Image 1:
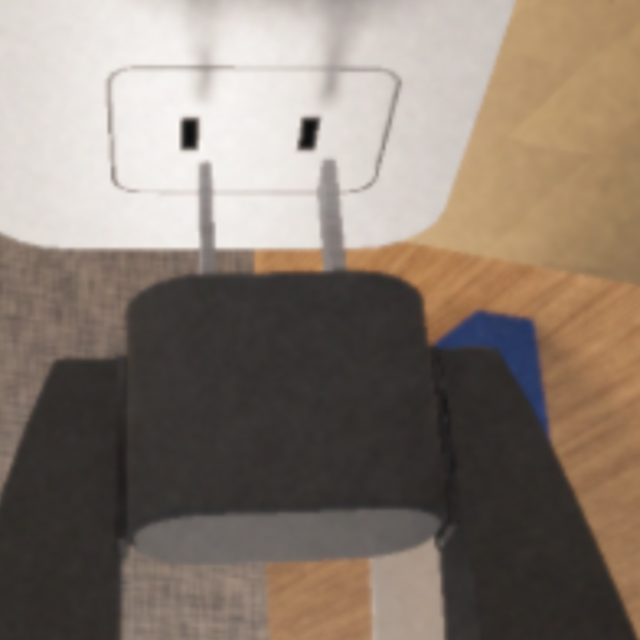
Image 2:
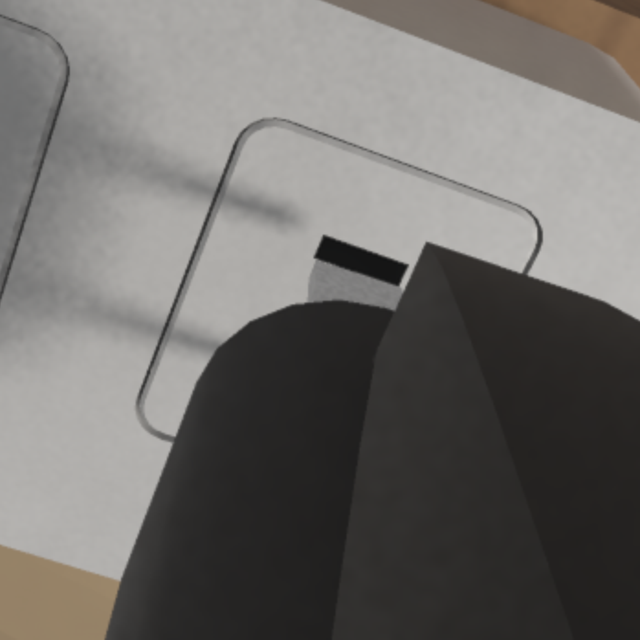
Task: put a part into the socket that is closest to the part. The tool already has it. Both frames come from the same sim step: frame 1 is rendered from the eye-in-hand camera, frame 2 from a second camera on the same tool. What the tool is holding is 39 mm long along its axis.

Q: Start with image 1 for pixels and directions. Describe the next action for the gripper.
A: Move the part 1.5 mm left and 0.8 mm to the far side. Then guide it straight in.
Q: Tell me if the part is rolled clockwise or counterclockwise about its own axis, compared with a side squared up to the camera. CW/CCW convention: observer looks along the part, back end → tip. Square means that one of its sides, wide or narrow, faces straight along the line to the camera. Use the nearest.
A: Clockwise
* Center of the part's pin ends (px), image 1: (265, 173)
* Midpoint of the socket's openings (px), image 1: (249, 134)
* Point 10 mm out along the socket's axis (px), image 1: (252, 215)
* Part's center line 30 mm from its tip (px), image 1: (282, 447)
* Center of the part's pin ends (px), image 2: (324, 353)
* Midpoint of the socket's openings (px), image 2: (330, 328)
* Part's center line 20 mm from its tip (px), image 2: (316, 583)
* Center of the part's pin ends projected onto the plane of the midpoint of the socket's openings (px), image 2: (326, 309)
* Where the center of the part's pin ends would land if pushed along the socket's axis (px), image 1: (263, 129)
